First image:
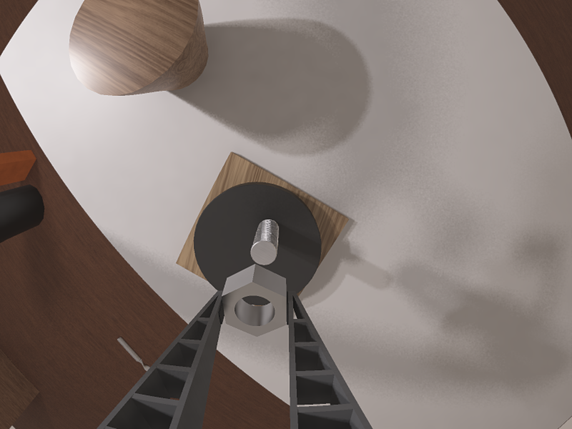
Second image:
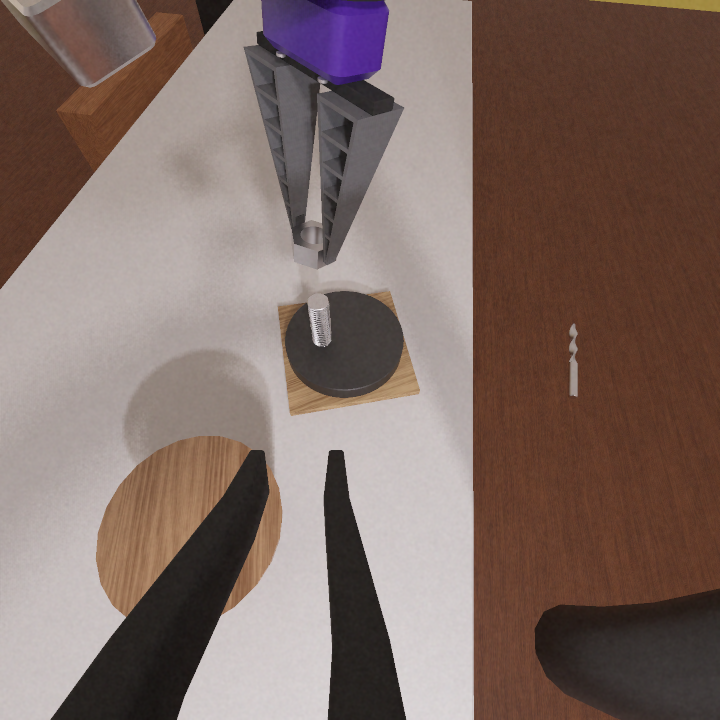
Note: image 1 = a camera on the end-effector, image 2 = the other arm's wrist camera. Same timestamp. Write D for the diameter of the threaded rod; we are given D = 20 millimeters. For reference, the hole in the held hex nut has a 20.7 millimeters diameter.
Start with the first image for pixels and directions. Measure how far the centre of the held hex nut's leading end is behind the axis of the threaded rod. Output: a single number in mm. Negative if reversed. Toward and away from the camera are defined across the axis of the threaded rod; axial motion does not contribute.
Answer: 1

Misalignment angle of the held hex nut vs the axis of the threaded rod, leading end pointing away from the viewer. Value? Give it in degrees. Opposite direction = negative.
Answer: -8
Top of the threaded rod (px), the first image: (263, 253)
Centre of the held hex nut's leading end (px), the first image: (257, 291)
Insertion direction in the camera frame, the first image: [-0.01, -0.23, 0.97]
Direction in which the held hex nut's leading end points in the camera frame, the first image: [-0.02, -0.36, 0.93]
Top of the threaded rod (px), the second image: (318, 301)
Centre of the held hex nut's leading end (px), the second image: (313, 253)
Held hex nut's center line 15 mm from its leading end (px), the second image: (314, 237)
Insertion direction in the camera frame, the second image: [-0.03, 0.50, 0.87]
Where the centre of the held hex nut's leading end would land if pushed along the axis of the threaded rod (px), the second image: (318, 300)
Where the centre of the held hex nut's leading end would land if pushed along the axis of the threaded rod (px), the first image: (264, 254)
